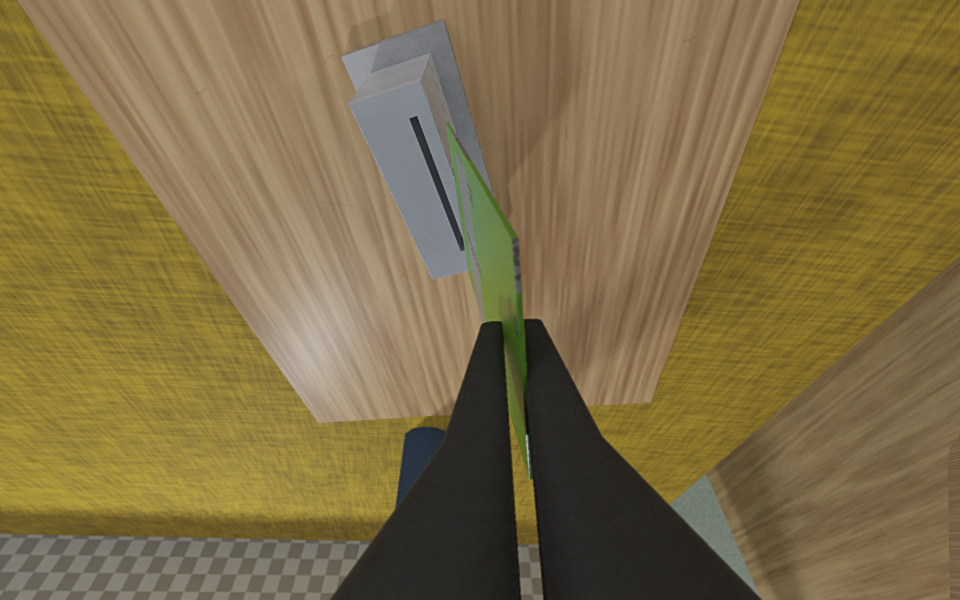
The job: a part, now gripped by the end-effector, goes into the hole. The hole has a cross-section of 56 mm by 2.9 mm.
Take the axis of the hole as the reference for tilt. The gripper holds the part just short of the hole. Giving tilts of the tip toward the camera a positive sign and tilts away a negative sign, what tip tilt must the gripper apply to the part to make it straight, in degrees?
+10°
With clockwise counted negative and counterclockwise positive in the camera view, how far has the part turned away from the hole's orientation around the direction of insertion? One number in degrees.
-10°
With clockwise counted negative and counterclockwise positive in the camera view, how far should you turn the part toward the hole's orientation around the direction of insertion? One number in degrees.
+10°
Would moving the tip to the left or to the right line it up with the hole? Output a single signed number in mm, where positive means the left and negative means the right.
6.8
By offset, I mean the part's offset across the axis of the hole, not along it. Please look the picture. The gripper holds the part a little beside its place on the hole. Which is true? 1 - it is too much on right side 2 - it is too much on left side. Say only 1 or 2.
1
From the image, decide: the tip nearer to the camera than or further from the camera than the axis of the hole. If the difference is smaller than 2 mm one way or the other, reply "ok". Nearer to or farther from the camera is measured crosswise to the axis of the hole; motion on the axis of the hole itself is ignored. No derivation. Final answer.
Nearer
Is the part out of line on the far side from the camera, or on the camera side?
On the camera side, 3.4 mm.
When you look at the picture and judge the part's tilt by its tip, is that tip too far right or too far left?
The tip is too far left.
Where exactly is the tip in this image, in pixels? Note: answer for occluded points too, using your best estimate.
(459, 205)
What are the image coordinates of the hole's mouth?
(441, 192)
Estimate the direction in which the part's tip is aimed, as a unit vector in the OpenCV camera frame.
[-0.17, -0.54, 0.82]
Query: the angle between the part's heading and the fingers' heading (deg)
26
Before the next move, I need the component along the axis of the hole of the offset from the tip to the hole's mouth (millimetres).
15.1
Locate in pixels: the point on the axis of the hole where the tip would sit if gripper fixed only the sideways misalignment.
(439, 212)
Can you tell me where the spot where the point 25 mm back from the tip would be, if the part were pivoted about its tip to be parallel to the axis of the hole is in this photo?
(457, 248)
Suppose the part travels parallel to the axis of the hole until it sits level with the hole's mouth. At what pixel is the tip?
(460, 185)
